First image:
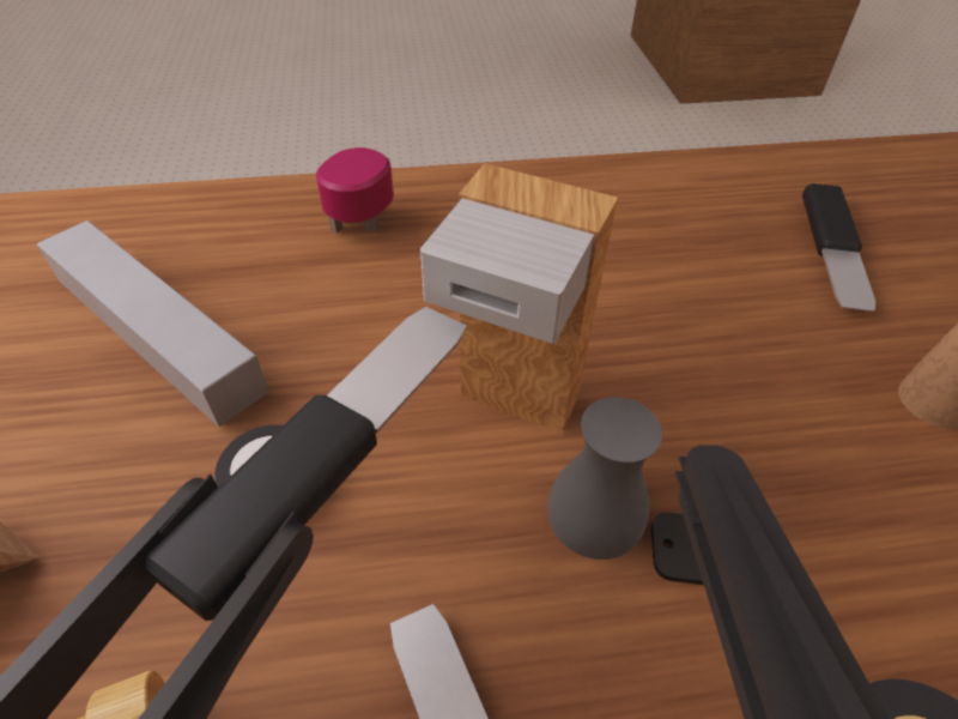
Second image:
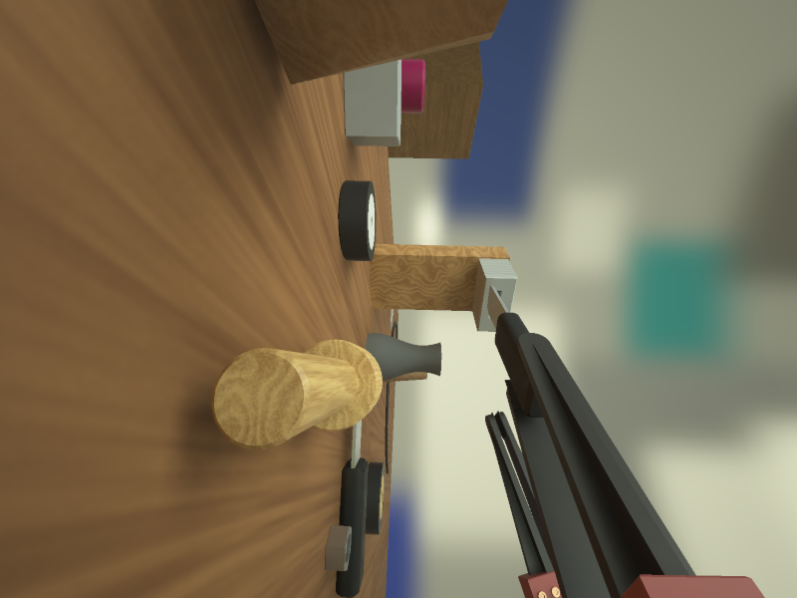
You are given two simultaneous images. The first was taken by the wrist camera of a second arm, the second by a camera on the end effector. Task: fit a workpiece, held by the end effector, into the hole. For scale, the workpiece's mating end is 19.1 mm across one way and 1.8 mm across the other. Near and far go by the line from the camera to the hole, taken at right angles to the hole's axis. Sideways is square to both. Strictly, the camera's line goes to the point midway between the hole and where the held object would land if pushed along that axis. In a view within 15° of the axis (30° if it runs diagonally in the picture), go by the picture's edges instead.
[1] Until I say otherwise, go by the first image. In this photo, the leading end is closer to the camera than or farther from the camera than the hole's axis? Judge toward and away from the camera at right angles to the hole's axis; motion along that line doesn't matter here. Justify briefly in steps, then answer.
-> The first image: leading end at (446, 317), hole at (484, 300)
The second image: leading end at (489, 295), hole at (495, 304)
Let g be the gap along the axis, d the offset away from the first image's camera, and s the offset to the right in the first image
s ≈ -6.8 mm
In the first image it looks 11.2 mm out along the axis: 0.74 g + 0.68 d + 0.02 s = 11.2
In the second image it looks -7.2 mm out along the axis: 0.56 g - 0.63 d + 0.54 s = -7.2
Solving: g = 5.6 mm, d = 10.6 mm
Final answer: Farther
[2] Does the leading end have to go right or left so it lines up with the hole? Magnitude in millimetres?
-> Right, 6.8 mm
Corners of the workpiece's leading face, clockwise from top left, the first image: (425, 306), (466, 325), (466, 327), (425, 308)
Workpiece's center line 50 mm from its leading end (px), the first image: (343, 422)
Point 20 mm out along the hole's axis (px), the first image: (456, 341)
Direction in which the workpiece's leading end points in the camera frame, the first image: [0.53, -0.62, 0.58]
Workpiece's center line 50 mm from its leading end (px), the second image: (507, 330)
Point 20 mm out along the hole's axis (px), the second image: (500, 320)
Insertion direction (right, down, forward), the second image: [0.03, -0.53, 0.85]
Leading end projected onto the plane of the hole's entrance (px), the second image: (487, 291)
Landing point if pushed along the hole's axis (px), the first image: (453, 306)
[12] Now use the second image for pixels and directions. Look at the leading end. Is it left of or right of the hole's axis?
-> Left
